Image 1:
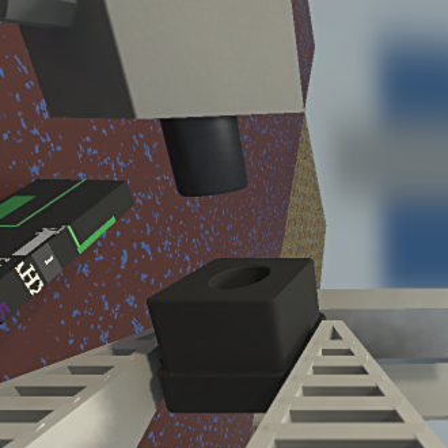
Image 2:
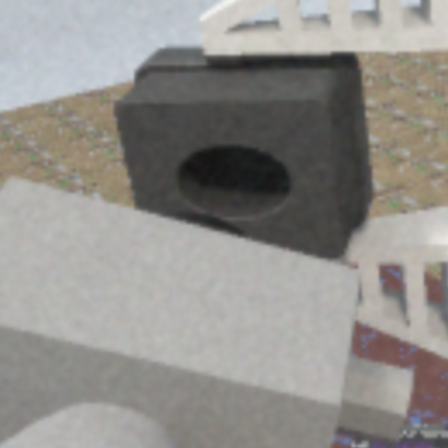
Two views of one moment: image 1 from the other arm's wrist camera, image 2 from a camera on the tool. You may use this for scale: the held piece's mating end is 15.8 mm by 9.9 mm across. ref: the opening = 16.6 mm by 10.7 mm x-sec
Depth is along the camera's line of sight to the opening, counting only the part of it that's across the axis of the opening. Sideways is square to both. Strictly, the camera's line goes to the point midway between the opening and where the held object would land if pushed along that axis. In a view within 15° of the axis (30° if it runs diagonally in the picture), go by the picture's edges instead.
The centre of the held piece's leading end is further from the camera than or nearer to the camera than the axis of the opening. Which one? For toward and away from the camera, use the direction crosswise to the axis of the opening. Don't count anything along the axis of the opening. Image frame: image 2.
further

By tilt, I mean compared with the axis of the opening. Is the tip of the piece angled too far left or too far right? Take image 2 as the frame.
Too far left

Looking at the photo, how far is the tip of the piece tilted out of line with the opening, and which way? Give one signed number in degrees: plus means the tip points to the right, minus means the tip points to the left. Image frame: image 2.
-3°

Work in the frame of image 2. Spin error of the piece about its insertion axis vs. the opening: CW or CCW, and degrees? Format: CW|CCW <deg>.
CW 19

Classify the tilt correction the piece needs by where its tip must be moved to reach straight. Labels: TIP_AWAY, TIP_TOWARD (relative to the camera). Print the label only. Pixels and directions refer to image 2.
TIP_TOWARD

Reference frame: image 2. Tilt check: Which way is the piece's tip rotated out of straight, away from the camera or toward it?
The tip is rotated 2° away from the camera.

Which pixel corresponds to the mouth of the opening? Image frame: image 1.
[240, 276]

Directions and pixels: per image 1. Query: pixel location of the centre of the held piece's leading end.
[215, 189]

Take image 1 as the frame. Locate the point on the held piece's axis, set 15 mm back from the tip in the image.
[198, 106]

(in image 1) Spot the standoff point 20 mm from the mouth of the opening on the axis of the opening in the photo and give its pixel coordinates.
[223, 178]

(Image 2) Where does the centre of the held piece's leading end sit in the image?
[202, 246]

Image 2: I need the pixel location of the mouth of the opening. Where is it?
[233, 183]

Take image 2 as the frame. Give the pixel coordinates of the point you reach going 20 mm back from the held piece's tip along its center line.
[171, 313]

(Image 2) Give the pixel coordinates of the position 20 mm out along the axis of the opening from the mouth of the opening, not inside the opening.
[200, 237]

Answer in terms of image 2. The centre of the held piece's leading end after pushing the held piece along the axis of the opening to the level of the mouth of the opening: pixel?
[231, 198]

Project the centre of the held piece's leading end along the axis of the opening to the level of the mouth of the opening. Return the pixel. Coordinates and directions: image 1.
[231, 275]

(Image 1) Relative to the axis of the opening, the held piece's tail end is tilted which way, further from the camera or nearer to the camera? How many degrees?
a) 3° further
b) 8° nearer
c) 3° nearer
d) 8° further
c
